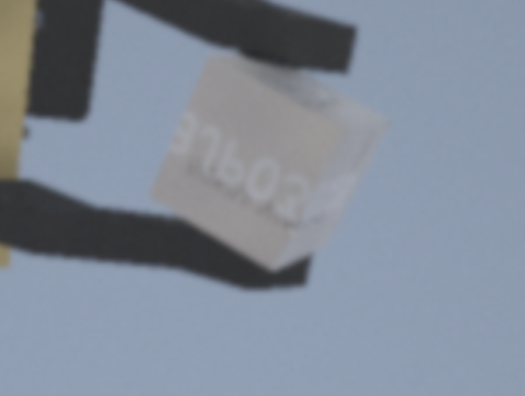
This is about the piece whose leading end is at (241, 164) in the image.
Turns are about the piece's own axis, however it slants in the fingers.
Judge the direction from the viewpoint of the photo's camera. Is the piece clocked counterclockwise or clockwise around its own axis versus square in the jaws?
clockwise
